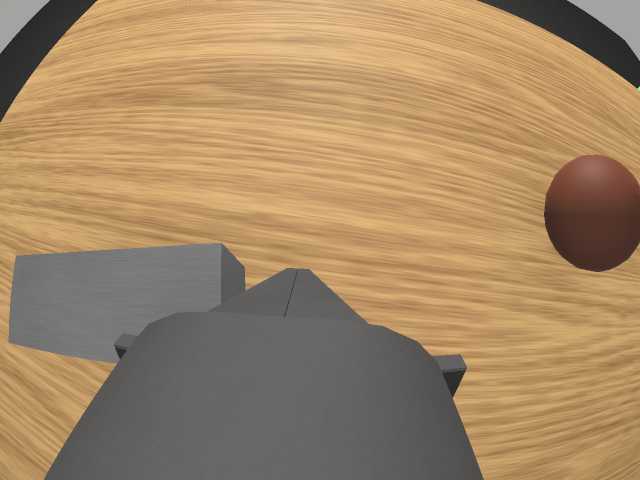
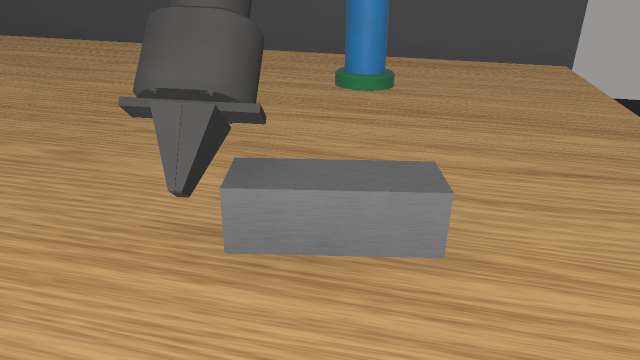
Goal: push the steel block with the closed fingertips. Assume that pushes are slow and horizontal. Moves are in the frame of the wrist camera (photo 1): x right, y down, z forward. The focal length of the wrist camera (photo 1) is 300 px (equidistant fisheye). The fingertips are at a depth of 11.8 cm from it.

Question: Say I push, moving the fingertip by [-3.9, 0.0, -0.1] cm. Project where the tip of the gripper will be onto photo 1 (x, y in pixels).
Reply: [203, 281]

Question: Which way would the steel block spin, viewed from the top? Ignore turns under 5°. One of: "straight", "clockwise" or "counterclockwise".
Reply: straight

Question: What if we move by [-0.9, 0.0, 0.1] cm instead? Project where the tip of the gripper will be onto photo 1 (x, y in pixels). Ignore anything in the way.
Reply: [275, 282]

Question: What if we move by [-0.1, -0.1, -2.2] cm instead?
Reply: [288, 288]

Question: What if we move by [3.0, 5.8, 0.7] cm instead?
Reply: [364, 400]

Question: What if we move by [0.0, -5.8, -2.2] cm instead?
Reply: [294, 119]

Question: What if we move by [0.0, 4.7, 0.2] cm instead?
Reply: [299, 387]

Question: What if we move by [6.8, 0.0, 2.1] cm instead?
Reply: [440, 274]
